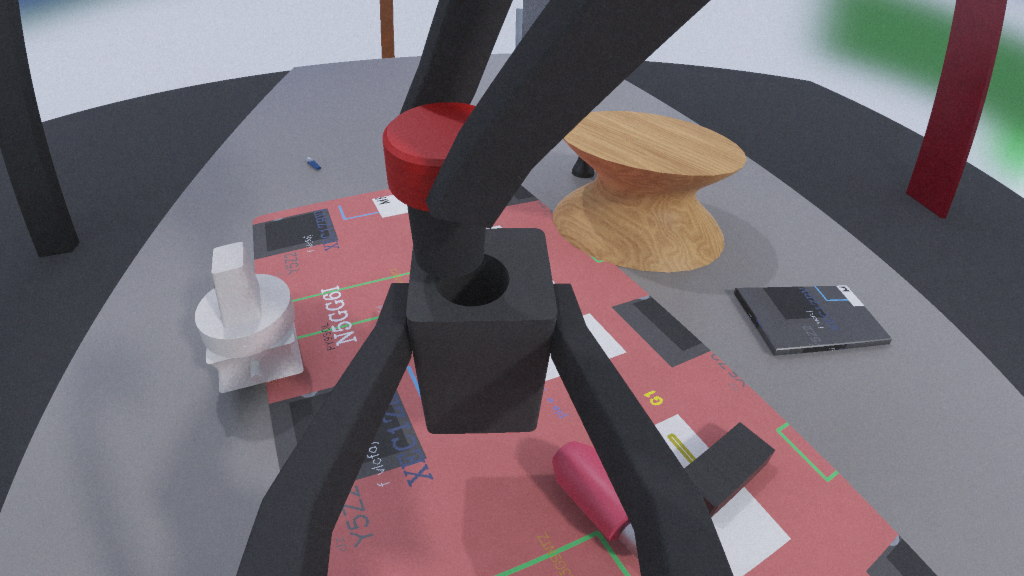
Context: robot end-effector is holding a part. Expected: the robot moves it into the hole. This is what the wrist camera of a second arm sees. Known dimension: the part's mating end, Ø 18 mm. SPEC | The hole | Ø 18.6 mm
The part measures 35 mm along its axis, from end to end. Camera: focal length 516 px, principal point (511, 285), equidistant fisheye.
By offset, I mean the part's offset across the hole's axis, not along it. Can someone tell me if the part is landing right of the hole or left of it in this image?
It's landing left of it.
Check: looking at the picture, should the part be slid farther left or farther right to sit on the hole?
Farther right
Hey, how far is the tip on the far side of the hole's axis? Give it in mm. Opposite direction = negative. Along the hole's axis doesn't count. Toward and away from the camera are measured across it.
3
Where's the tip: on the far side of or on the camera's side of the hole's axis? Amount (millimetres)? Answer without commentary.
3 mm to the far side
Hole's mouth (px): (471, 278)
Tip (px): (449, 253)
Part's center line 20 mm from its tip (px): (446, 186)
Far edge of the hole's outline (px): (470, 252)
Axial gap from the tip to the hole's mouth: 6 mm
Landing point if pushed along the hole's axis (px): (450, 269)
